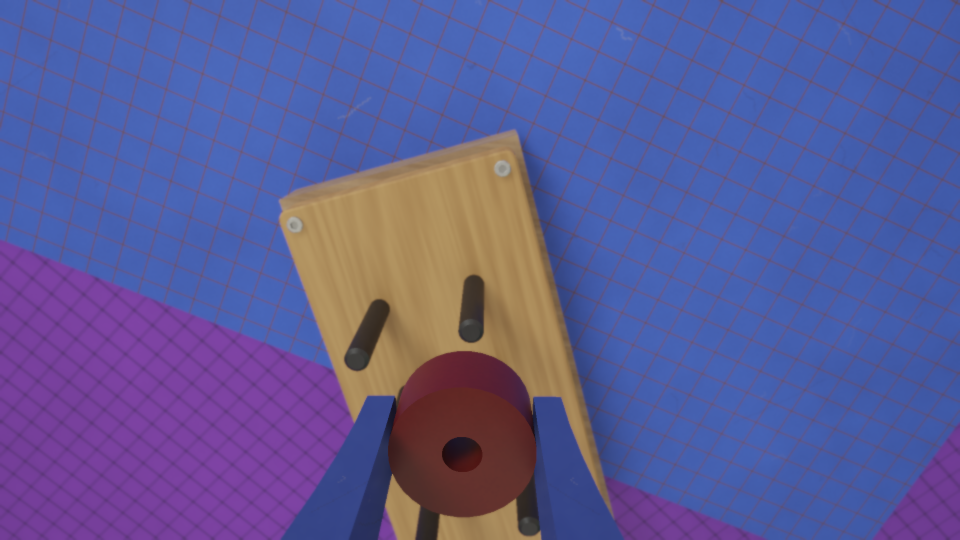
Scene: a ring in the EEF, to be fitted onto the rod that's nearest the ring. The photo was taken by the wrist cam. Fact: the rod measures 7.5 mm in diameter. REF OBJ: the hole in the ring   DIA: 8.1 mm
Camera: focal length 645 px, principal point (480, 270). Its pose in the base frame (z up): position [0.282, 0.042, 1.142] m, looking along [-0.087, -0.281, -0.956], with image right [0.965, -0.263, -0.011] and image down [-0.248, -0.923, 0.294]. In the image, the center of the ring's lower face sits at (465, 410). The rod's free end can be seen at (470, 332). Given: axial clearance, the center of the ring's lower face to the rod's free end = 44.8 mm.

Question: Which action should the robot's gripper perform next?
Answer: It's lined up and straight, so push it straight on.

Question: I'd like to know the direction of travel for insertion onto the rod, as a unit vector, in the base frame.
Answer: [0.00, 0.00, -1.00]

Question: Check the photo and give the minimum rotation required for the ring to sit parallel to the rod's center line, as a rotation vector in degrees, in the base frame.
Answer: [0, 0, 0]

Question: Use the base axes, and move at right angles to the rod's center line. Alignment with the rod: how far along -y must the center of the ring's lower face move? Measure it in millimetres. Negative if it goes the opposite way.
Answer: -0.1

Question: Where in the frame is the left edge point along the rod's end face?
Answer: (462, 332)

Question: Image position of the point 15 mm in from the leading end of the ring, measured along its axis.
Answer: (462, 448)

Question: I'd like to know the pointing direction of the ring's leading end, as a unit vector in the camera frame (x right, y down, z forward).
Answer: [0.01, -0.29, 0.96]

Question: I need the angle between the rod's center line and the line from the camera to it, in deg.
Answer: 23°

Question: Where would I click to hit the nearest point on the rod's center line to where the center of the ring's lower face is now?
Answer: (466, 410)

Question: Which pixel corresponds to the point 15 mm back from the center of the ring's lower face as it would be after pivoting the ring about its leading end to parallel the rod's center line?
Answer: (462, 448)

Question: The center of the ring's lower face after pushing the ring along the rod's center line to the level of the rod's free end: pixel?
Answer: (470, 333)
